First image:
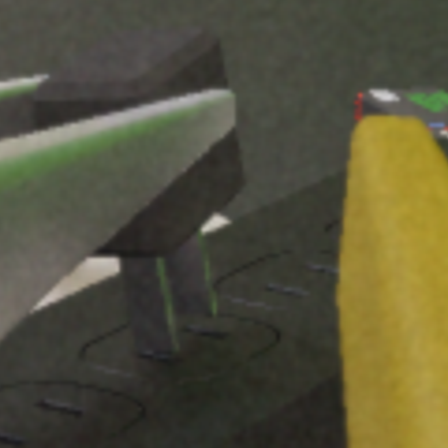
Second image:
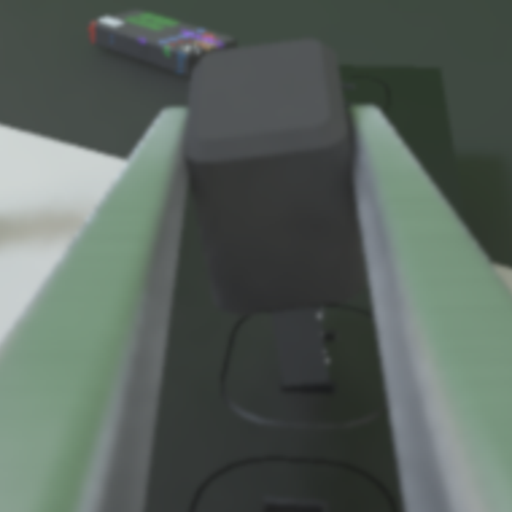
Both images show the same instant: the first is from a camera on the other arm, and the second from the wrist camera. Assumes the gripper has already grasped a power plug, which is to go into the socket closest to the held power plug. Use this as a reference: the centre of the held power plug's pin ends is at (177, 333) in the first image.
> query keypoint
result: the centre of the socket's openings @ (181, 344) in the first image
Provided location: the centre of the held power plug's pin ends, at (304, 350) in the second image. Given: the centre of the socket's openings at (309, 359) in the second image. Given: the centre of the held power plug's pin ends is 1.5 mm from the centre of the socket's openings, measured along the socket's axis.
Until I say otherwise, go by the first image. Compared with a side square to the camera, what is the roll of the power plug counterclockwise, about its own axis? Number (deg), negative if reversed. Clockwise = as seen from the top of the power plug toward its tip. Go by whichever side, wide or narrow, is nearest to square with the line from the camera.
-31.3

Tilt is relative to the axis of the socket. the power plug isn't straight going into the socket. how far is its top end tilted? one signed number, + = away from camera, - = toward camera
-3.9°

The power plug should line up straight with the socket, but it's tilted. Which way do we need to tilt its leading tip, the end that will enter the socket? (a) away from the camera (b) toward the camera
b

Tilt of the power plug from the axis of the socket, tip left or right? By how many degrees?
Right, 10.3 degrees

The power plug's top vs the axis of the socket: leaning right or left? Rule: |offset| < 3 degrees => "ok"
Left
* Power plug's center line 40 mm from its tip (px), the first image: (128, 74)
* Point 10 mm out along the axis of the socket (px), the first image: (181, 278)
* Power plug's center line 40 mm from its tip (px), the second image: (265, 106)
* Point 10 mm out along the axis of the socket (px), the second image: (309, 297)
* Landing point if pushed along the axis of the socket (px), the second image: (304, 358)
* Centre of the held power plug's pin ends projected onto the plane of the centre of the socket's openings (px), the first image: (177, 343)

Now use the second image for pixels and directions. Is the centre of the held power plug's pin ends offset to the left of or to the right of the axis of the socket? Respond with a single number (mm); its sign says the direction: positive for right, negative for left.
-0.7

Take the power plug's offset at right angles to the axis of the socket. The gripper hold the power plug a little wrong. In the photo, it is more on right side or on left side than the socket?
Left side
